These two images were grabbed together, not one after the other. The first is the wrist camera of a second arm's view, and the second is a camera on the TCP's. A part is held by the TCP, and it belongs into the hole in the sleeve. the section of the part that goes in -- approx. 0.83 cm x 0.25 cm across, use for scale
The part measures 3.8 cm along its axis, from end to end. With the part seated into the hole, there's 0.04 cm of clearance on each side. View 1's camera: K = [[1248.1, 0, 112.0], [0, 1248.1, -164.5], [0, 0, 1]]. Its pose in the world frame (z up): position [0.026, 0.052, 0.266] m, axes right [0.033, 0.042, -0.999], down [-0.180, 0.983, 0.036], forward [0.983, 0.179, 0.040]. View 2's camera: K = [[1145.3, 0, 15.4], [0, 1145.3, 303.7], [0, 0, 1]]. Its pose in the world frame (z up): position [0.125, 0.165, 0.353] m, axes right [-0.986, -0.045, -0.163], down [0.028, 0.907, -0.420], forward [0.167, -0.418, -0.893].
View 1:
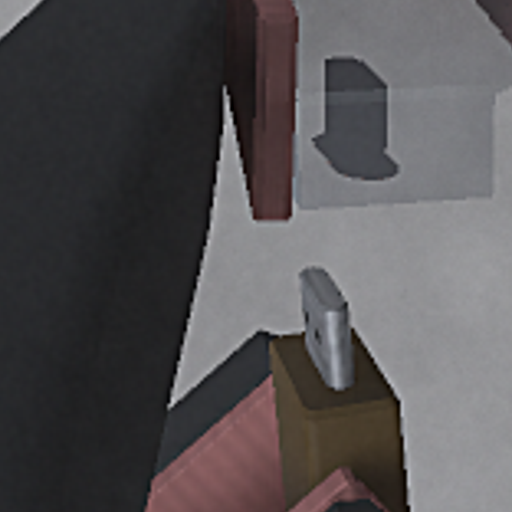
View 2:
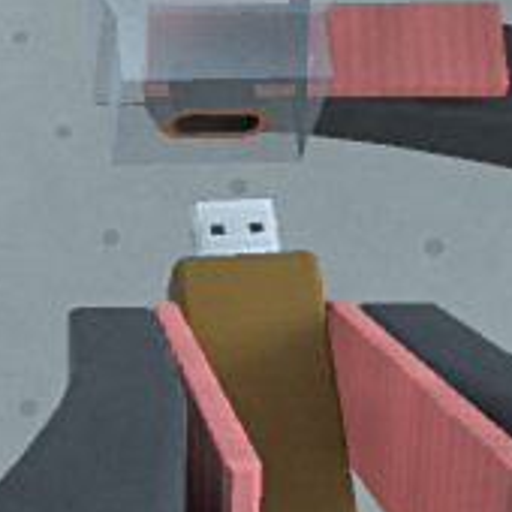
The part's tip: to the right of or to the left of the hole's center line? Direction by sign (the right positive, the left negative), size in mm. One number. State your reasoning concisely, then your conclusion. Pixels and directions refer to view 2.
Tip at (230, 203), hole at (216, 123)
Gap along the axis ≈ 11.4 mm
Pushed straight in, it lands at (219, 108)
Its miss has a component of 4.9 px to the right
Scale that way ≈ 9.9 px/mm
Offset = 4.9 / 9.9 = 0.5 mm
=> +0.5

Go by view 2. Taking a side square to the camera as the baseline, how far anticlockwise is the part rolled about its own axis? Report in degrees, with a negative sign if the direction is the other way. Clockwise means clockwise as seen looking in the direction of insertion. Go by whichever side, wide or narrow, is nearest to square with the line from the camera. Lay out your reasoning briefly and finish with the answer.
Across its tip, its midline runs from (188, 205) to (272, 201)
Square to the camera, that would run from (188, 209) to (273, 197)
So it's rolled about 12° clockwise
=> -12

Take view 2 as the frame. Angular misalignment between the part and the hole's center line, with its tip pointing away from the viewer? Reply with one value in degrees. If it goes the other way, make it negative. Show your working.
If it were straight, the part would be seen about 59° from end-on
It's seen about 64° from end-on
Its back end leans 64 - 59 = 5° away from the viewer, so its tip points toward the viewer
=> -5

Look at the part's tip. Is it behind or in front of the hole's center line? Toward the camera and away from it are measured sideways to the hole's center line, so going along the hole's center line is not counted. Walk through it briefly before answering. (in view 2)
View 2: tip at (230, 203), hole at (216, 123)
View 1: tip at (322, 286), hole at (354, 154)
Let g be the gap along the axis, d the offset away from view 2's camera, and s the offset to the right in view 2
s ≈ 0.5 mm
In view 2 it looks 7.8 mm out along the axis: 0.82 g + 0.57 d = 7.8
In view 1 it looks -2.6 mm across the axis (right is positive): 1.0 d + 0.09 s = -2.6
Solving: g = 11.4 mm, d = -2.6 mm
=> In front

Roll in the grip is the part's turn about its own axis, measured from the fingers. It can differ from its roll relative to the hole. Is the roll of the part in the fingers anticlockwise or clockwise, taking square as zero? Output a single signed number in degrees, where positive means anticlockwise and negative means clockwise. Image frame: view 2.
0
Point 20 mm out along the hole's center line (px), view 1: (353, 381)
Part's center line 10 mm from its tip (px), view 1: (333, 399)
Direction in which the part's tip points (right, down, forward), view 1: [-0.11, -0.99, -0.09]
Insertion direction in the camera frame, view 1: [-0.02, -0.99, -0.11]
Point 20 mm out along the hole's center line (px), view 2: (236, 294)
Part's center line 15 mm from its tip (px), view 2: (249, 348)
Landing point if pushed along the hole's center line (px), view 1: (323, 155)
